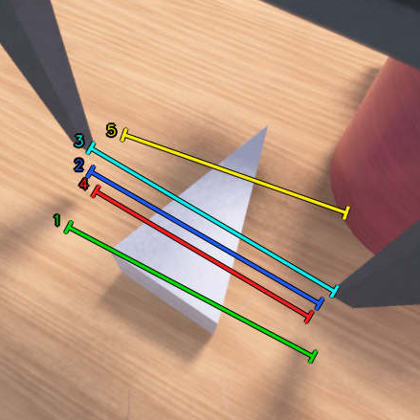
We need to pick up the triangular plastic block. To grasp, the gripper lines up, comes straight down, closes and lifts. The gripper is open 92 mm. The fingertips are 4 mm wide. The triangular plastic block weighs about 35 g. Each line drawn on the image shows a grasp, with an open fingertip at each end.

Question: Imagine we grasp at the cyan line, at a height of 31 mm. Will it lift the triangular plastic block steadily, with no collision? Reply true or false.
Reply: false
